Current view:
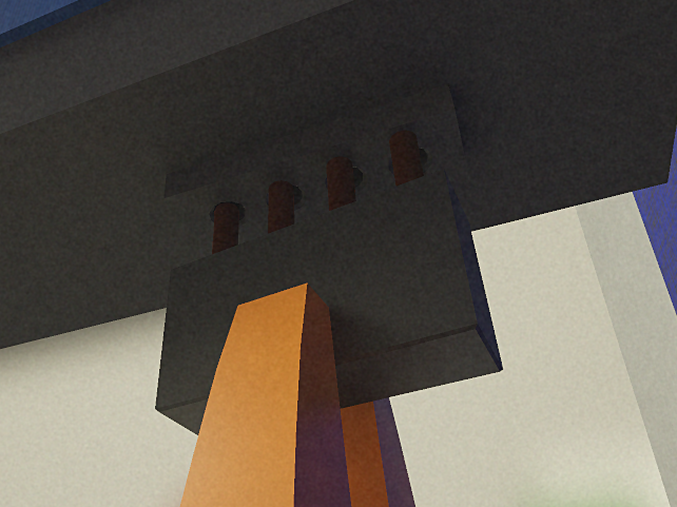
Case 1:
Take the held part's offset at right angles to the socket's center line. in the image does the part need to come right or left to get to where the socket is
right
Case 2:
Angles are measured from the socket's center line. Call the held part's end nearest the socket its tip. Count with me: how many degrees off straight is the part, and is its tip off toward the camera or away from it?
2 degrees, away from the camera.
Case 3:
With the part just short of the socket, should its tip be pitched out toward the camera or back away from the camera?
Out toward the camera
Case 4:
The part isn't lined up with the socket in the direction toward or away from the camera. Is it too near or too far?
Too near
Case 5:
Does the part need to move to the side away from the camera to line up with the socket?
Yes
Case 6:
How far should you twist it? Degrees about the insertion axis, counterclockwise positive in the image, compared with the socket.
-7
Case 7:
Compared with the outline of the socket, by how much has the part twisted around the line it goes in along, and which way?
Anticlockwise, 7°.
